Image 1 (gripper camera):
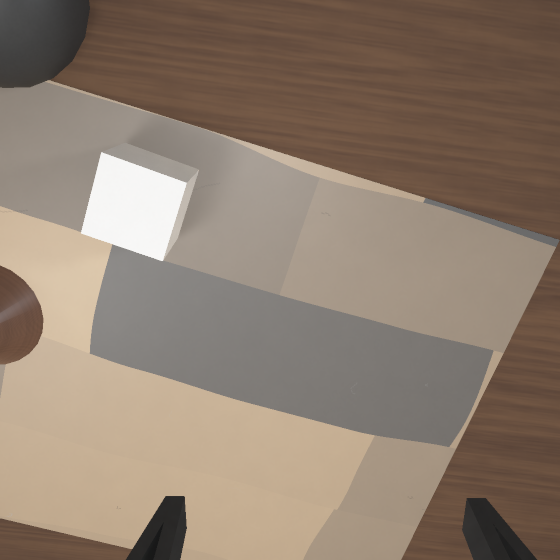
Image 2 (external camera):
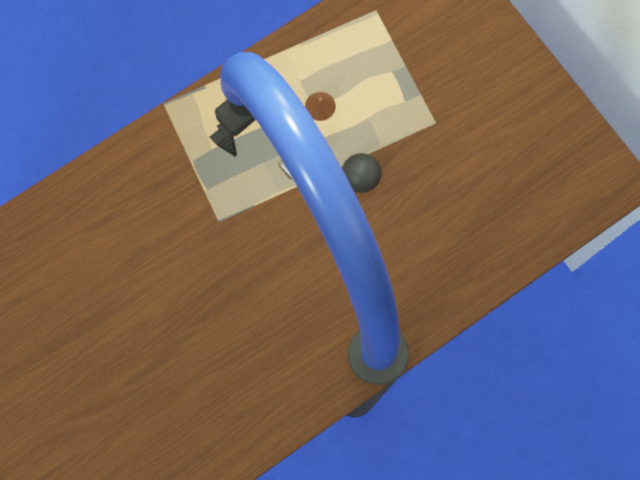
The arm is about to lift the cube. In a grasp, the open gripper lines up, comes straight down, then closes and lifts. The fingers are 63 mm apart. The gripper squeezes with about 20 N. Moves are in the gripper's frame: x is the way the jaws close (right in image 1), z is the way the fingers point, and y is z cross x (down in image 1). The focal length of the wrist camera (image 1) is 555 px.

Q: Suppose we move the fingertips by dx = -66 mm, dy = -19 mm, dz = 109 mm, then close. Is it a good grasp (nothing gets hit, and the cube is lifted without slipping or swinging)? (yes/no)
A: no
